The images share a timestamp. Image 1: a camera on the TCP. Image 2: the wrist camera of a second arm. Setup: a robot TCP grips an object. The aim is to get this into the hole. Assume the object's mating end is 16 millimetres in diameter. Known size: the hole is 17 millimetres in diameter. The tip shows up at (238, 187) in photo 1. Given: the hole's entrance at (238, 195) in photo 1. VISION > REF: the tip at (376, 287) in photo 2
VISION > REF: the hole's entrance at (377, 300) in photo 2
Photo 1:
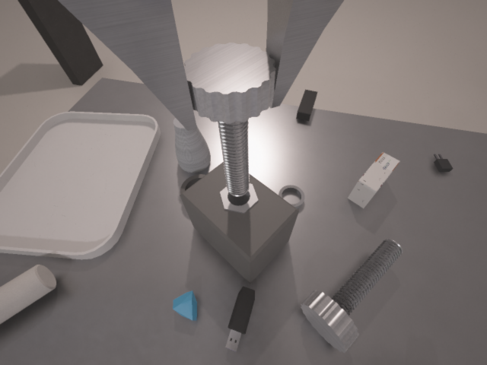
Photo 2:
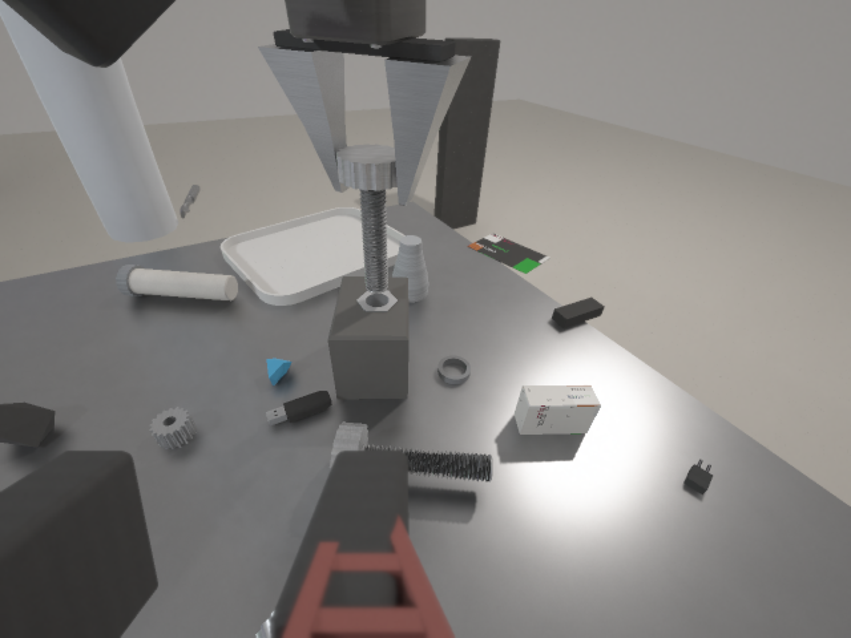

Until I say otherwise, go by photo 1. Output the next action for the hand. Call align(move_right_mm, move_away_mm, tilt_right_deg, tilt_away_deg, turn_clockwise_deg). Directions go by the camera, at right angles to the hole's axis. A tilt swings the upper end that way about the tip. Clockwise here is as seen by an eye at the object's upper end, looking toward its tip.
align(0.1, -0.2, 0, 0, 0)

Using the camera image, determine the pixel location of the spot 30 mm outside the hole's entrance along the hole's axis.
(237, 171)

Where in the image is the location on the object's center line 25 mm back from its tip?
(236, 165)

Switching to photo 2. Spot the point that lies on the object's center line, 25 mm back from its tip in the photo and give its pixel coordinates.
(375, 256)

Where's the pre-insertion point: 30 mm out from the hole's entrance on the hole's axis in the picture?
(375, 264)

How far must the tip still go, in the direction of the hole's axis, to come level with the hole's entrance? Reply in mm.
11 mm

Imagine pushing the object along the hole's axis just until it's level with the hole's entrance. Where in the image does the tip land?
(377, 300)

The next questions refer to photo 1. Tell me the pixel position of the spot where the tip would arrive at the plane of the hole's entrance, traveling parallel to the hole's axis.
(238, 195)

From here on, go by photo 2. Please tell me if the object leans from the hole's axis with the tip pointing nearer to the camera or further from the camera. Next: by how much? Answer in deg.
0.3 deg nearer
